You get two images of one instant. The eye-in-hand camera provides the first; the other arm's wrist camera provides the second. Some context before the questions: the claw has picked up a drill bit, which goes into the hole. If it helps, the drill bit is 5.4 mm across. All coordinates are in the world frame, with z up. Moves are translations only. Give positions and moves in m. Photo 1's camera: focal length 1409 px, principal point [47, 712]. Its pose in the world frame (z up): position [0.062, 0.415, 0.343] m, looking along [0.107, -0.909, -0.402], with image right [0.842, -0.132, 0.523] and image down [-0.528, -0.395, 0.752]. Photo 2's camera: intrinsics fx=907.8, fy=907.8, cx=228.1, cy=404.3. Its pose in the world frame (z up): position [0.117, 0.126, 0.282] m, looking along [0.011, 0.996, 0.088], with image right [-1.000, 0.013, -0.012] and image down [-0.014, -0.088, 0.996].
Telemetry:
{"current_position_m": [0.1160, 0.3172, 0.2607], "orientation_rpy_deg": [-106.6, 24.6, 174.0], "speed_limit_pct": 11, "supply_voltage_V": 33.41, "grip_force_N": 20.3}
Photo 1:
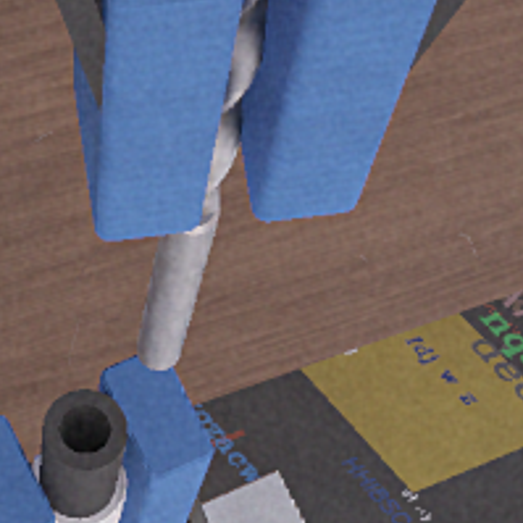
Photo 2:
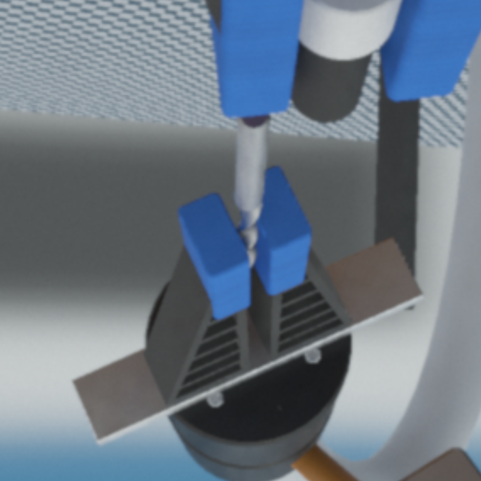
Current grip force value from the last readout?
20.3 N
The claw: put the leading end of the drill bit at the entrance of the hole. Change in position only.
[-0.0105, -0.0093, -0.0018]
